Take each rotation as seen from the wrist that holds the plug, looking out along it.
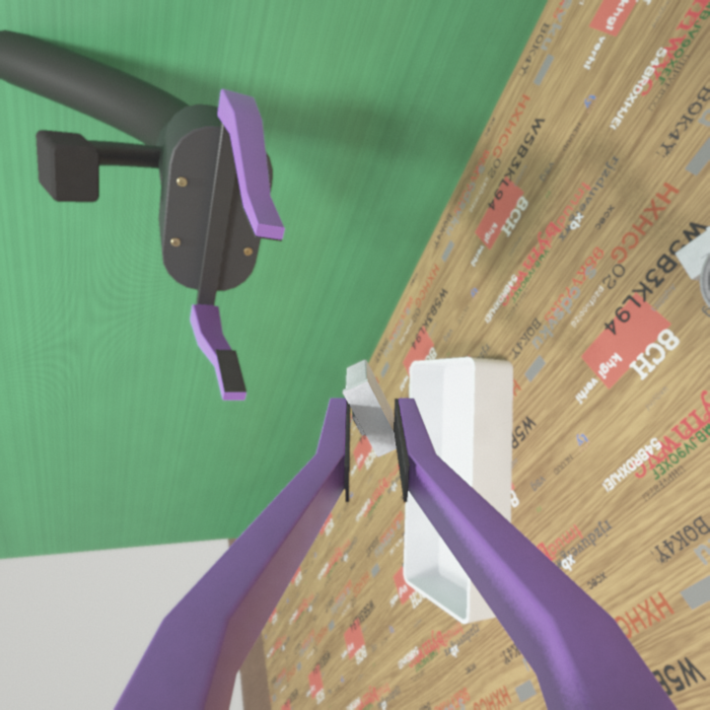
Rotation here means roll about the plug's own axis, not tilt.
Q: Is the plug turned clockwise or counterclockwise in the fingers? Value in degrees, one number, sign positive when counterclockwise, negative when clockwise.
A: 26.4
